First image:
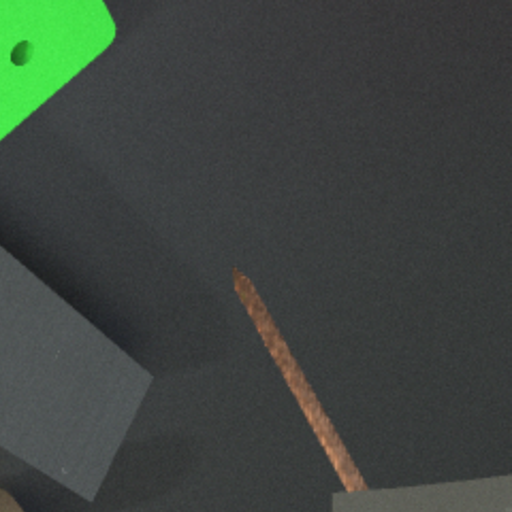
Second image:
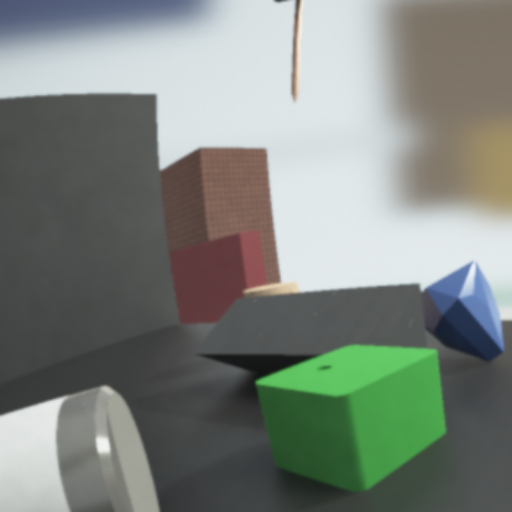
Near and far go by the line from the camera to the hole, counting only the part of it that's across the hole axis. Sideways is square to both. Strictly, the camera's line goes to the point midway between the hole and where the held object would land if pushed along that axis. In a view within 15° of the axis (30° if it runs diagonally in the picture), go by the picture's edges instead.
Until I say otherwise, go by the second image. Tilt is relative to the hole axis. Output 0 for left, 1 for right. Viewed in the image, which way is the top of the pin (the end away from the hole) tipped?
1

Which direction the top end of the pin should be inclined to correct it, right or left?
It should be inclined to the left.

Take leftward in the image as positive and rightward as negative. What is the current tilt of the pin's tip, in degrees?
3°

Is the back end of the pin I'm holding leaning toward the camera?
No.

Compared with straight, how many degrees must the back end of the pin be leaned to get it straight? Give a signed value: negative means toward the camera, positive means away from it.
-13°
